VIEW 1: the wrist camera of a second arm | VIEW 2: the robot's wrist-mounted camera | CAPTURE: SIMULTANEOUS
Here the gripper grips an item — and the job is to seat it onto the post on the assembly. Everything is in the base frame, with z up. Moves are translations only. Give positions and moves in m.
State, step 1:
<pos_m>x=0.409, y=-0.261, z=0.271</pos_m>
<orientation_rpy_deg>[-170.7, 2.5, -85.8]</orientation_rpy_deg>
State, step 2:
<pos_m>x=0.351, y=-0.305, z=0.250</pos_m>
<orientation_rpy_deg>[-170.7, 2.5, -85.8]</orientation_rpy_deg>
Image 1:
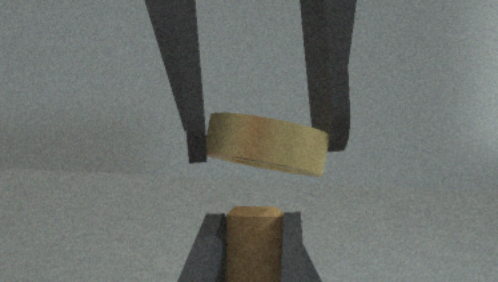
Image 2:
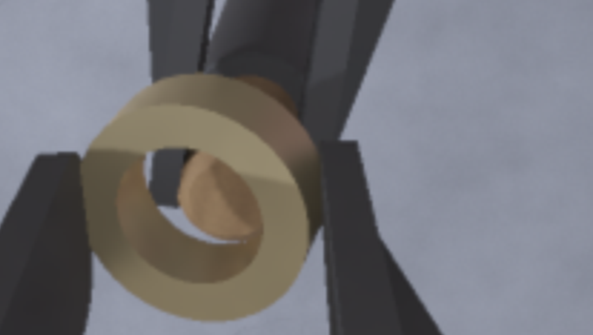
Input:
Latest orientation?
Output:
[-170.7, 2.5, -85.8]
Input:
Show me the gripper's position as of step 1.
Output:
x=0.409, y=-0.261, z=0.271
